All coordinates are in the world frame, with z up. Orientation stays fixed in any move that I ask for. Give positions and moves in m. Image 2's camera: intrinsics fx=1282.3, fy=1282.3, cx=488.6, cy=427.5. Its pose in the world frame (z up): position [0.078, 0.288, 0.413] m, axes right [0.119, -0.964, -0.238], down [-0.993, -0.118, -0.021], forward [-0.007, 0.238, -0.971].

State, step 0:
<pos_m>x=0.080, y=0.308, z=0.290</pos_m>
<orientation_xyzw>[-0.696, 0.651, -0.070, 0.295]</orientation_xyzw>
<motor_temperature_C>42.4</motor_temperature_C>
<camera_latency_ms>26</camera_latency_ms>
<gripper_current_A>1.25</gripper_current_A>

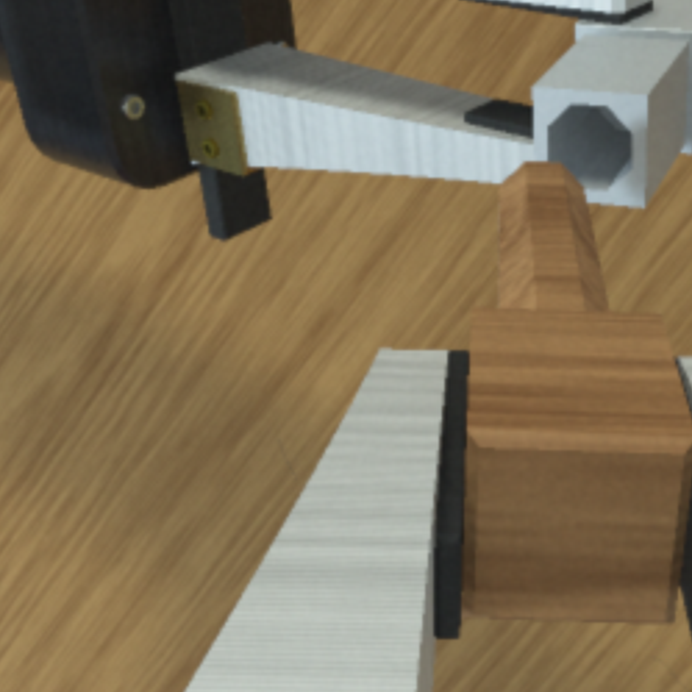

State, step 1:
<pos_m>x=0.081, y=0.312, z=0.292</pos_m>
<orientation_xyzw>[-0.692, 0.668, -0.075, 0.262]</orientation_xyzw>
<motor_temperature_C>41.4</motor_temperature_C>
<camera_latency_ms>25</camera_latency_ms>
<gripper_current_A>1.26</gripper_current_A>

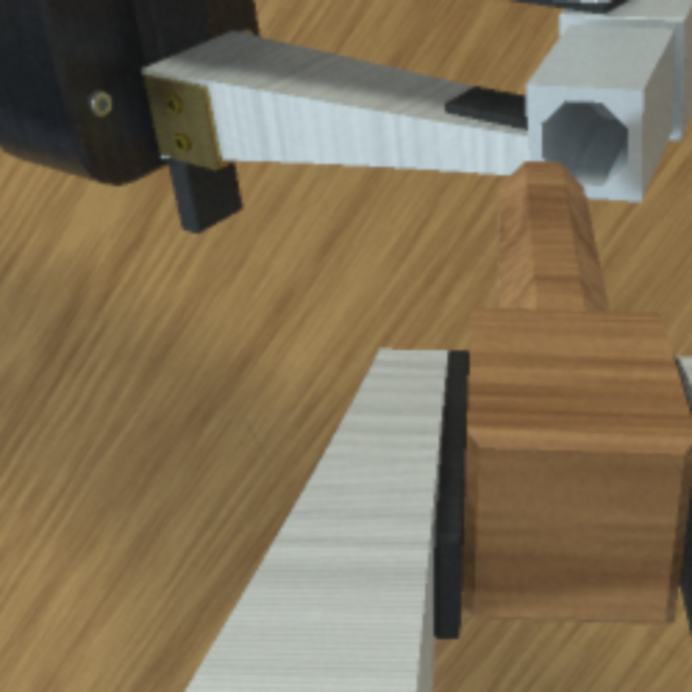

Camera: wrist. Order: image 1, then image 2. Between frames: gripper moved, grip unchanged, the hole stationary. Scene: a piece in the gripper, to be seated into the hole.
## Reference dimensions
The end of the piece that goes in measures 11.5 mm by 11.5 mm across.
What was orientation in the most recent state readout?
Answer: [-0.692, 0.668, -0.075, 0.262]

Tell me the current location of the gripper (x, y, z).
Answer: x=0.081, y=0.312, z=0.292

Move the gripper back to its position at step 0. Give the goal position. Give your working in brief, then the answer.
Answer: Now at x=0.081, y=0.312, z=0.292
Move by x=-0.001, y=-0.004, z=-0.002
x: 0.081 - 0.001 = 0.080
y: 0.312 - 0.004 = 0.308
z: 0.292 - 0.002 = 0.290
=> x=0.080, y=0.308, z=0.290
